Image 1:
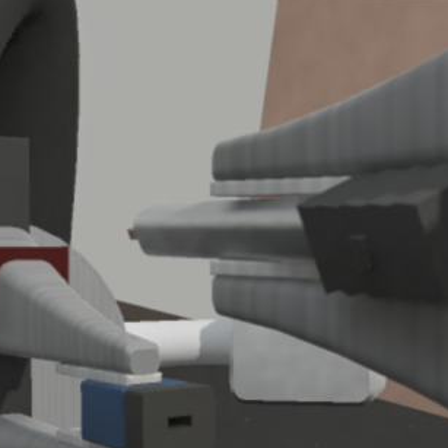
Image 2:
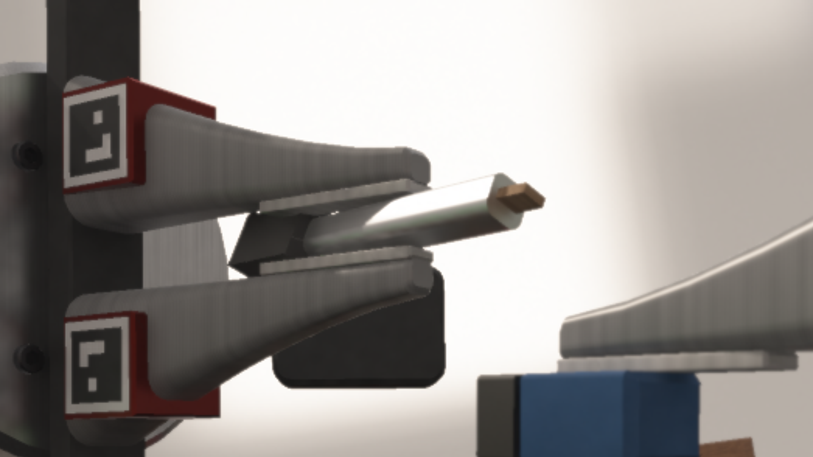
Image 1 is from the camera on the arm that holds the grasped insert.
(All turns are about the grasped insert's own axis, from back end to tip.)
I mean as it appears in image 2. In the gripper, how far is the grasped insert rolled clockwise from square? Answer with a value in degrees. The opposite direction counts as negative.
23
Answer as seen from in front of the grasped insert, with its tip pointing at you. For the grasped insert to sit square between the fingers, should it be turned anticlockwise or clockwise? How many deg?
anticlockwise, 23 degrees
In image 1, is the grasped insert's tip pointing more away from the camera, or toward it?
away
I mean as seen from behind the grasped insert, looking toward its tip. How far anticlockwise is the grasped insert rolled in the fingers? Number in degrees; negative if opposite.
23
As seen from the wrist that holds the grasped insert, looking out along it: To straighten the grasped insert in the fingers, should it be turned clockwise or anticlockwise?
clockwise
